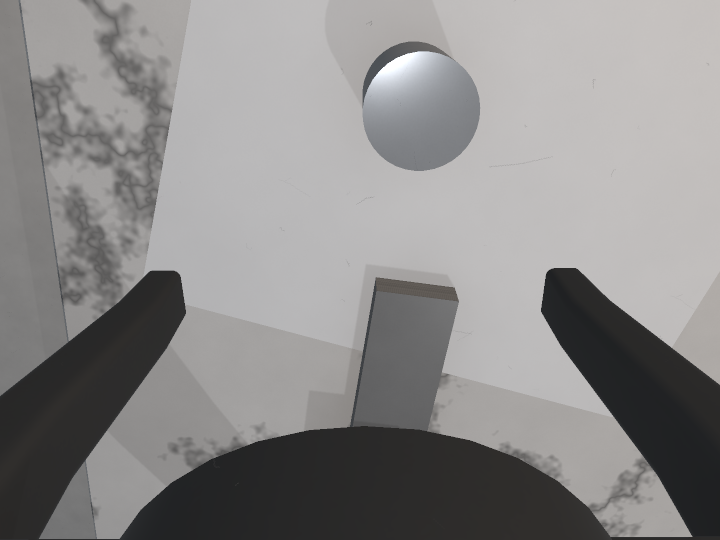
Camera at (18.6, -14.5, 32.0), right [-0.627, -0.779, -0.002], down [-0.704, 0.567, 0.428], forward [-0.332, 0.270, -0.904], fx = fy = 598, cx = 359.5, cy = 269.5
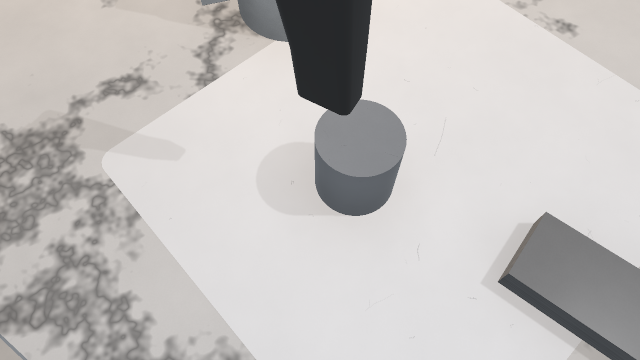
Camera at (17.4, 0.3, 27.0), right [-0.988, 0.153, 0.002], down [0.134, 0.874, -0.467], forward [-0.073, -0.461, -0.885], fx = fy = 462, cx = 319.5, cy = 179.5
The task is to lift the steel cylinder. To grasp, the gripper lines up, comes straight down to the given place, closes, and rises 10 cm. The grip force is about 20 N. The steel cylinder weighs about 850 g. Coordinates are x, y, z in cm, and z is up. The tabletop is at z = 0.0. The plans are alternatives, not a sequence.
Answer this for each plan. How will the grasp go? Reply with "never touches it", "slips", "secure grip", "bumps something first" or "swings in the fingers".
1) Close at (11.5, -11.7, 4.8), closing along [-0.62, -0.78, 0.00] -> slips
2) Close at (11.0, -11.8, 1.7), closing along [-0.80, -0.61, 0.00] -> slips
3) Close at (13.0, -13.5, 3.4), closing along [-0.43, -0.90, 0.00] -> secure grip
